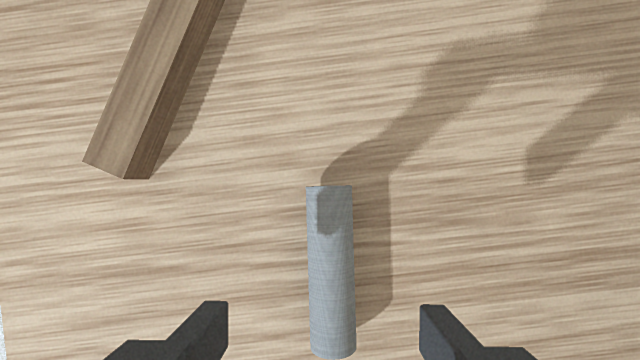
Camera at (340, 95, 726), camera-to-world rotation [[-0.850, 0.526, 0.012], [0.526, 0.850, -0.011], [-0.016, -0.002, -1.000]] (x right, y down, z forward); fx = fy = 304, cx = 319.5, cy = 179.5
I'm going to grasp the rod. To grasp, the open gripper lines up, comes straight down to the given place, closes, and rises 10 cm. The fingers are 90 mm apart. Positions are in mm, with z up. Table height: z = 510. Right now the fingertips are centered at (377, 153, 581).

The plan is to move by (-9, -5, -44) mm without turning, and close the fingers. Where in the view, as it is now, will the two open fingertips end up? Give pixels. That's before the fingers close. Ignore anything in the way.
(259, 274) and (404, 277)

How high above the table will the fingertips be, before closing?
27 mm

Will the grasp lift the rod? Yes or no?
No

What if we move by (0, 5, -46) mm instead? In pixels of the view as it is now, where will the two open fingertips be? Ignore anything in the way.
(256, 296) and (400, 298)

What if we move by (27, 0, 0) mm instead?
(181, 353) and (369, 356)

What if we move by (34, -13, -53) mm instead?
(200, 295) and (338, 297)

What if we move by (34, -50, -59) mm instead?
(175, 245) and (308, 246)

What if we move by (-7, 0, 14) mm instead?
(232, 330) and (441, 334)

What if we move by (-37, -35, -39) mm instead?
(270, 211) and (420, 213)
